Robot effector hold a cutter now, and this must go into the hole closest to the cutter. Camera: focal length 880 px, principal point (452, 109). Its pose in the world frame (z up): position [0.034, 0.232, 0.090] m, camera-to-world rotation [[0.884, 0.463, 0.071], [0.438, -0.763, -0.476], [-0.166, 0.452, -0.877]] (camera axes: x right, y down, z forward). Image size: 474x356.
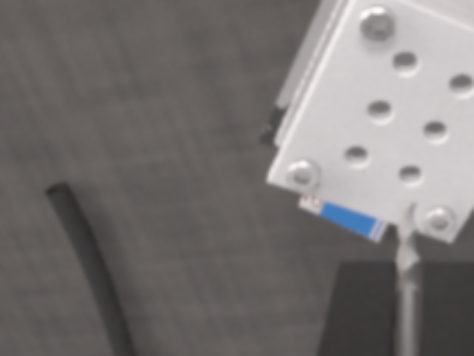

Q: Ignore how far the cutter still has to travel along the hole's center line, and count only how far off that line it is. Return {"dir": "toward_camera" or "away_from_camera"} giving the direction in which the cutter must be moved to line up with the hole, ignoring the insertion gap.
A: {"dir": "toward_camera"}
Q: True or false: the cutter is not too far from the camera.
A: False
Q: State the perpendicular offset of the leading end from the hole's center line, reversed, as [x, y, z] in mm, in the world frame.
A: [-0.1, 1.1, 0.0]
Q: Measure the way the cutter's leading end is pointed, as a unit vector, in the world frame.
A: [-0.16, -0.14, -0.98]
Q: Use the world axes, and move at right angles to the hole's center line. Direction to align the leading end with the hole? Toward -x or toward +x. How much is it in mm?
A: 0 mm
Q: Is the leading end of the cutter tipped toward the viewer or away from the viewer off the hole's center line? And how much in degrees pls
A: 9.5° away
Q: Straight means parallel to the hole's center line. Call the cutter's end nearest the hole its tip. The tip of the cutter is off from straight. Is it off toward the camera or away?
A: away
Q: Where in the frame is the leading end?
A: (409, 207)
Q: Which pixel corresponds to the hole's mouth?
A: (410, 176)
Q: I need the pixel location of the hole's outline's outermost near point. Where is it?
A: (410, 167)
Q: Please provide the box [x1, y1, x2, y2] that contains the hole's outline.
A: [399, 167, 422, 185]
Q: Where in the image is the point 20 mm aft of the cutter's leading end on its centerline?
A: (408, 267)
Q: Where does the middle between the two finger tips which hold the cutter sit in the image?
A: (408, 295)
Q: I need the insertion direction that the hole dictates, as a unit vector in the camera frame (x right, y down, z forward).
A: [-0.05, -0.55, 0.83]
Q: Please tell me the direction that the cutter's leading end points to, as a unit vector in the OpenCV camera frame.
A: [-0.04, -0.40, 0.91]
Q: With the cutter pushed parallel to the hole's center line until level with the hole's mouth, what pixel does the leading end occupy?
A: (408, 180)
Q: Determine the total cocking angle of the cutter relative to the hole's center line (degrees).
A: 9.5
